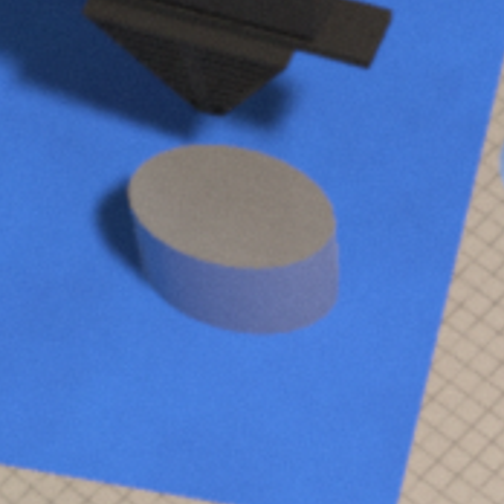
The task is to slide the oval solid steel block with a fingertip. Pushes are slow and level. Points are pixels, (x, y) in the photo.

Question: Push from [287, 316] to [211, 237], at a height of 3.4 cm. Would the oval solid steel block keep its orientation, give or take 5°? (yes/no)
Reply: no
